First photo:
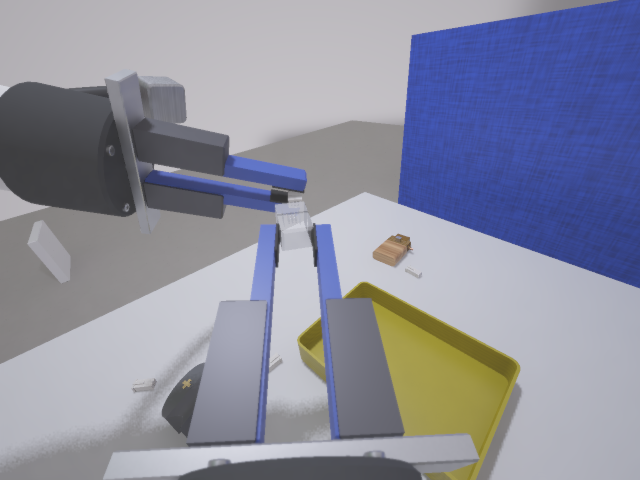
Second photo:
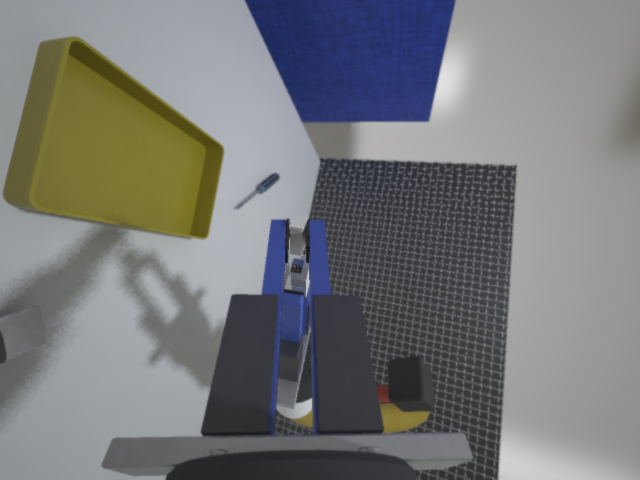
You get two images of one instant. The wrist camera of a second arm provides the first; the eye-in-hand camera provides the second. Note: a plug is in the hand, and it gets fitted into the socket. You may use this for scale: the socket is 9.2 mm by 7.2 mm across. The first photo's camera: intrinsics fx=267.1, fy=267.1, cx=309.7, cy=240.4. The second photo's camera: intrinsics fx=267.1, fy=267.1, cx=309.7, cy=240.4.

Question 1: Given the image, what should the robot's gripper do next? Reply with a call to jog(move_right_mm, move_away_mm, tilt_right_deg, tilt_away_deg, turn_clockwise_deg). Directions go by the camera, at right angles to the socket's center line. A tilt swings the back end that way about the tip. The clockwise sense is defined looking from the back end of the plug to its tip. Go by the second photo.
jog(-1.1, -4.9, -3, -10, -2)
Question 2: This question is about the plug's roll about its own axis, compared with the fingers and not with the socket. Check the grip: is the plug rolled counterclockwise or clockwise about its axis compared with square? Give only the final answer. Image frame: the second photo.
Clockwise
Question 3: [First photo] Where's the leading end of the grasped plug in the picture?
(295, 203)
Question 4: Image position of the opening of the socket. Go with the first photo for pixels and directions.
(289, 212)
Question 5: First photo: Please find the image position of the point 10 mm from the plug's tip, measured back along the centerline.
(295, 194)
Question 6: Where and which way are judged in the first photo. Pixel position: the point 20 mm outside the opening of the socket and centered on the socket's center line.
(284, 194)
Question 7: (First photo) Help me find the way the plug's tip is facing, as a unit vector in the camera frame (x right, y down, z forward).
[0.05, 0.68, -0.73]
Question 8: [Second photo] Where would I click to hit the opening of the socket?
(296, 265)
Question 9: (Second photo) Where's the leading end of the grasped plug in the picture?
(297, 250)
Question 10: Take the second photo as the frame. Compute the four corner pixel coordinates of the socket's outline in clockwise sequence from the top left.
(292, 257), (304, 260), (301, 273), (288, 271)
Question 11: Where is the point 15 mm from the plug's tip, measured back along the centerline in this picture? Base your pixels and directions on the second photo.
(298, 230)
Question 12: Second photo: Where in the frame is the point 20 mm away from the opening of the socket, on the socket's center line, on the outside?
(295, 245)
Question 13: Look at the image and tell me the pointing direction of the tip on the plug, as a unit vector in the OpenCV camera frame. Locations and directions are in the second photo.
[-0.05, 0.72, 0.69]
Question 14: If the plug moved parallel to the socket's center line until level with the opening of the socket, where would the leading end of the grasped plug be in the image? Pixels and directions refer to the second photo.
(298, 258)
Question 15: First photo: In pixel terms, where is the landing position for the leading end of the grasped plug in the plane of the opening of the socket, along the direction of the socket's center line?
(298, 212)
